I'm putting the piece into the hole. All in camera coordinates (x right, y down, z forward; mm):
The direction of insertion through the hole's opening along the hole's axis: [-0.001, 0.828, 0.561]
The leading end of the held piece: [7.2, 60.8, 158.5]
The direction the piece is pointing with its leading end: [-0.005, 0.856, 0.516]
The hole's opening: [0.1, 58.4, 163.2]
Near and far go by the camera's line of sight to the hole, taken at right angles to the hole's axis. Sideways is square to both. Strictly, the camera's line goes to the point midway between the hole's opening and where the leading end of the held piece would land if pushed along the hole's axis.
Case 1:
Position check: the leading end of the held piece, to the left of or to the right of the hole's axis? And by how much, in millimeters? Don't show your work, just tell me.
right, 7.3 mm
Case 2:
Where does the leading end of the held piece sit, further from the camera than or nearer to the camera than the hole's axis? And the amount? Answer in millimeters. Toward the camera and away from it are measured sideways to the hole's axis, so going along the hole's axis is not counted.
nearer, 4.9 mm
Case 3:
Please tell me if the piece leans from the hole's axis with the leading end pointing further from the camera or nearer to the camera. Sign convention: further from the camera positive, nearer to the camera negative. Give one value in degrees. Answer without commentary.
-3
